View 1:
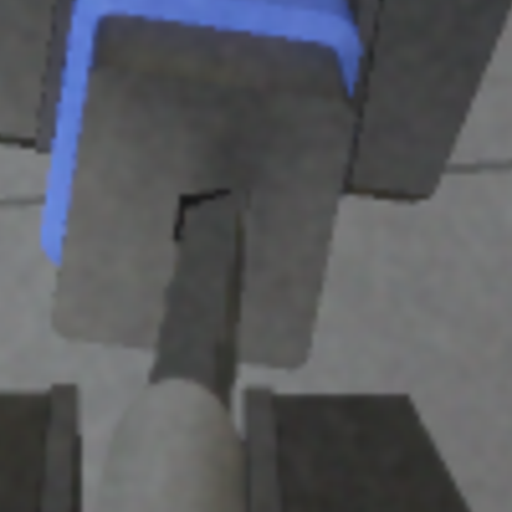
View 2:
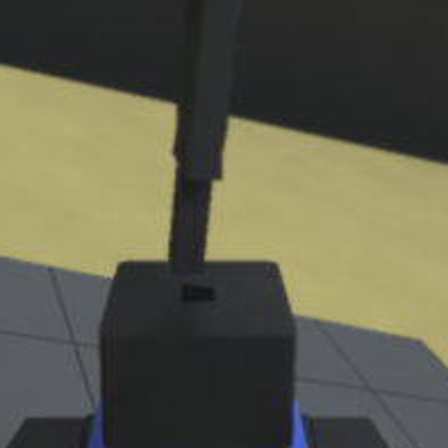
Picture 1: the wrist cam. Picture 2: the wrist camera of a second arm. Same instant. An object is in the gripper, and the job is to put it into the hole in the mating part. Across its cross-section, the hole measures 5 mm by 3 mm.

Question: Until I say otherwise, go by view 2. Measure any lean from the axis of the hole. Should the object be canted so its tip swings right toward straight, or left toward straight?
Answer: Right
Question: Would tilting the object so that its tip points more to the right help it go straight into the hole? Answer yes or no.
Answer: yes
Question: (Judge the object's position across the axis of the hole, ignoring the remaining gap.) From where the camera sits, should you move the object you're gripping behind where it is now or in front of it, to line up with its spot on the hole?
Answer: Behind
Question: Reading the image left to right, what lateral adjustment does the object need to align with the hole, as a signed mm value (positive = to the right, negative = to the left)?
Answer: +1 mm
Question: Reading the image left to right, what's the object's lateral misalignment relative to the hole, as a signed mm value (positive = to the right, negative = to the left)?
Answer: -1 mm
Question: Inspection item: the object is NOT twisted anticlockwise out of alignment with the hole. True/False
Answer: False
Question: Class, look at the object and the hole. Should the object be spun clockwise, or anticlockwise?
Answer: clockwise
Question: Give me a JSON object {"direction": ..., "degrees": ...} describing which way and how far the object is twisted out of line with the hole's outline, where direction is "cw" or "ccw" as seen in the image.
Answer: {"direction": "ccw", "degrees": 8}
